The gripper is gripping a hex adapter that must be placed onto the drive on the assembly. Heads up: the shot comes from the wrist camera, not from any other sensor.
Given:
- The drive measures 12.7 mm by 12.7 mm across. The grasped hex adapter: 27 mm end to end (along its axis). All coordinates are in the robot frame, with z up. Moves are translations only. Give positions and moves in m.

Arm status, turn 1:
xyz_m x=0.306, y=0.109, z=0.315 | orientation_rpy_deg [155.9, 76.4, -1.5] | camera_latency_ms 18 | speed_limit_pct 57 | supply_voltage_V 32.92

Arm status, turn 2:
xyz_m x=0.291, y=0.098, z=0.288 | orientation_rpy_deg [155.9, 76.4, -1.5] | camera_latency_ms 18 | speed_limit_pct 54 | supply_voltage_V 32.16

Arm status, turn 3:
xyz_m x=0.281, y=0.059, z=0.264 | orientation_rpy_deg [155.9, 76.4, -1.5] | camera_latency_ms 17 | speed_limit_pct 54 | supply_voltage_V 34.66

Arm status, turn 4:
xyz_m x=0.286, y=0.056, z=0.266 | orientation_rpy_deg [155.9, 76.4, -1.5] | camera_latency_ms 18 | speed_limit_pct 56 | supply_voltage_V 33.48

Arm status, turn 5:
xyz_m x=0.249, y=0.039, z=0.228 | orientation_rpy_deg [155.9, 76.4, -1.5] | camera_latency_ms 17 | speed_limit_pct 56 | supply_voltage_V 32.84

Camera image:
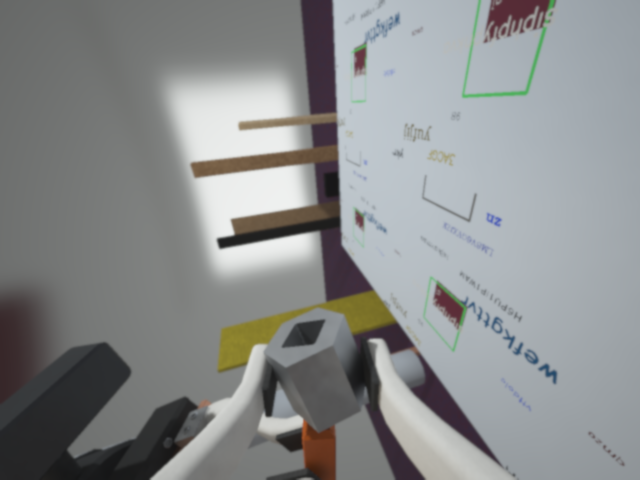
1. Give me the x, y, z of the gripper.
x=0.249, y=0.039, z=0.228

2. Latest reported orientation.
[155.9, 76.4, -1.5]

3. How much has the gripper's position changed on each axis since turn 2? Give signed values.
x=-0.042, y=-0.059, z=-0.060
